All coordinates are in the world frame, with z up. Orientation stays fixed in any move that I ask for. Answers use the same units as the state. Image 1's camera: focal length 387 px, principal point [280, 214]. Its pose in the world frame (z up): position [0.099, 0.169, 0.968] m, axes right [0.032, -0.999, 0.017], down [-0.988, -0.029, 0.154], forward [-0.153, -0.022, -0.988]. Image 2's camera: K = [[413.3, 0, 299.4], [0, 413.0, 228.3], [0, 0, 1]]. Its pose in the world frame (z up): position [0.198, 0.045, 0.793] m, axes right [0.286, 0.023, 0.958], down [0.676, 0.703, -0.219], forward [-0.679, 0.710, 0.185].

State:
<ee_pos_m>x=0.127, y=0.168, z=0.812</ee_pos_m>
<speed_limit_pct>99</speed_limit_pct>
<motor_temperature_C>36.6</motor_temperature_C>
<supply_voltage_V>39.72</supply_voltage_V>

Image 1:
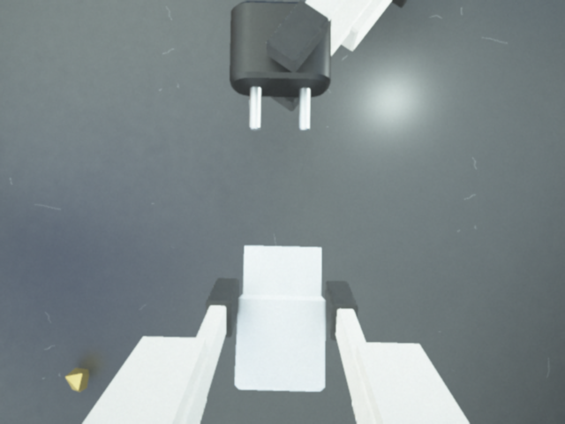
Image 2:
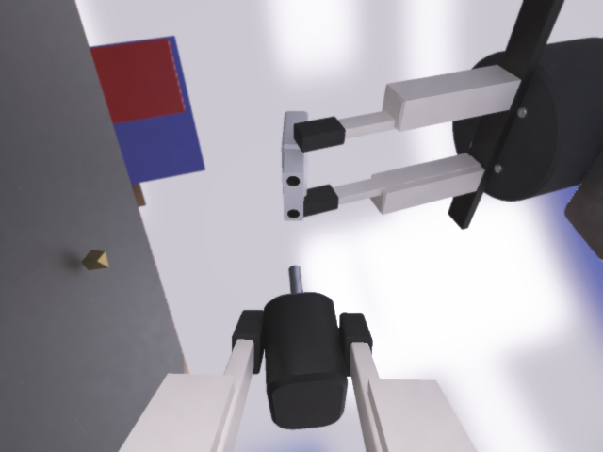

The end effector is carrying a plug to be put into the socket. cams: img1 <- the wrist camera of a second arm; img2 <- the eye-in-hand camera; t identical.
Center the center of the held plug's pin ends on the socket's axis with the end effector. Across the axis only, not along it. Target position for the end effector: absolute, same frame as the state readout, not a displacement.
x=0.126, y=0.165, z=0.810

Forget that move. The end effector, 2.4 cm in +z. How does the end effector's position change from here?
x=0.000, y=0.000, z=0.024
